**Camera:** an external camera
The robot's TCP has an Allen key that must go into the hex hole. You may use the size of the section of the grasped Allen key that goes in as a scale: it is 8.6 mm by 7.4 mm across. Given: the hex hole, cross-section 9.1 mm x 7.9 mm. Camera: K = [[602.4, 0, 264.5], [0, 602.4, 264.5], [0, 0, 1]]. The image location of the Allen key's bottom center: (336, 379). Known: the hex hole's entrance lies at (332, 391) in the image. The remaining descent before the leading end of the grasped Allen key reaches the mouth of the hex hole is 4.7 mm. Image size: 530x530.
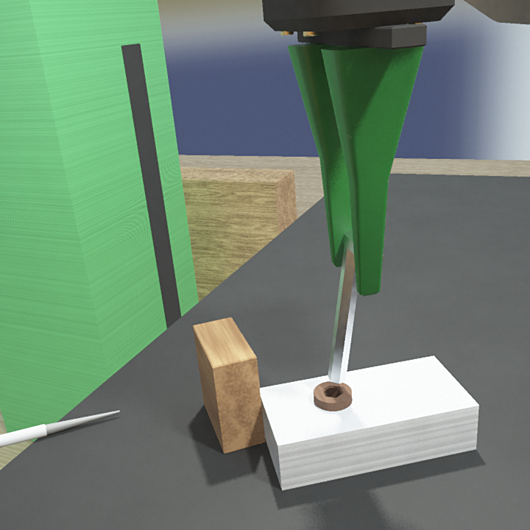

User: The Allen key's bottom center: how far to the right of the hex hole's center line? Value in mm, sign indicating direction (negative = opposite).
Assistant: 2
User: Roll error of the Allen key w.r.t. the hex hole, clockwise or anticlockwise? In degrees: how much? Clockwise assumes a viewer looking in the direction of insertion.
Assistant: 0°
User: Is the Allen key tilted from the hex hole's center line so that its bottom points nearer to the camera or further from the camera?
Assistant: Nearer
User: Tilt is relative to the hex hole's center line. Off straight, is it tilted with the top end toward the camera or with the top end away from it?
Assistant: Top away
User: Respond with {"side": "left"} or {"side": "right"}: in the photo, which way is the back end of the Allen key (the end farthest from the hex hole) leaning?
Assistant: {"side": "right"}
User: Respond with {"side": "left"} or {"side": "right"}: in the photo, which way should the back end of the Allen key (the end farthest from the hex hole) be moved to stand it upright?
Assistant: {"side": "left"}
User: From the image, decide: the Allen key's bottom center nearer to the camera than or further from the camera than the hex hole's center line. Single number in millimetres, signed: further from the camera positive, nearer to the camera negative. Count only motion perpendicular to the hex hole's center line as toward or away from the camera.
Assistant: 3
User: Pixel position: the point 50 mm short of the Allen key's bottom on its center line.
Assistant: (349, 282)
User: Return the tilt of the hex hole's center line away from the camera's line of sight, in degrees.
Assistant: 56°
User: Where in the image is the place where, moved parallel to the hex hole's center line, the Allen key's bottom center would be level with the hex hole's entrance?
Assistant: (336, 388)
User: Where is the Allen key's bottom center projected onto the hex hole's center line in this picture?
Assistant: (332, 383)
